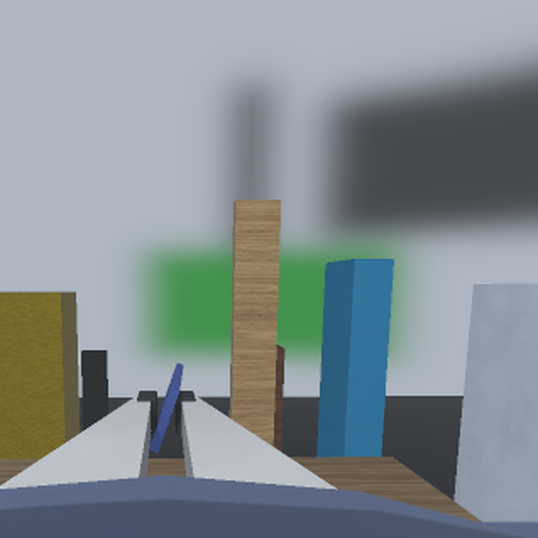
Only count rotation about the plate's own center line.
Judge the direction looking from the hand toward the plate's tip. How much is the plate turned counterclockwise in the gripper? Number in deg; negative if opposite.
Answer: -19

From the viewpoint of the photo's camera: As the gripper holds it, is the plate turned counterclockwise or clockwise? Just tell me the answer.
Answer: clockwise

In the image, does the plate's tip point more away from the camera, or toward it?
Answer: away

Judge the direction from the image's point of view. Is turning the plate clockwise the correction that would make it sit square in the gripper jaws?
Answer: no
